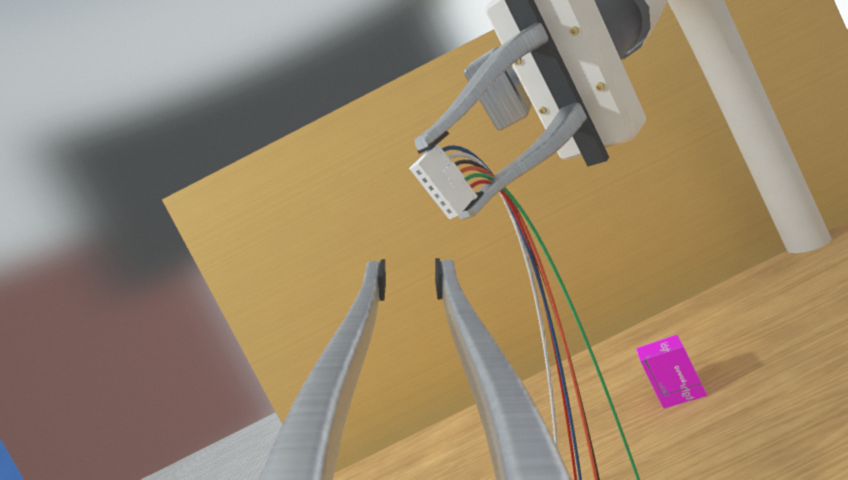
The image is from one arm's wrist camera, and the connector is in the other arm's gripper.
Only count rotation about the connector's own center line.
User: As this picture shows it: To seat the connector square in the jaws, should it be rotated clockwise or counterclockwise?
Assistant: Clockwise

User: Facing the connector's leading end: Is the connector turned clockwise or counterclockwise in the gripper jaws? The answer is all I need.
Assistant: Counterclockwise

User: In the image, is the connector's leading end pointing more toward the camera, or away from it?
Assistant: Toward
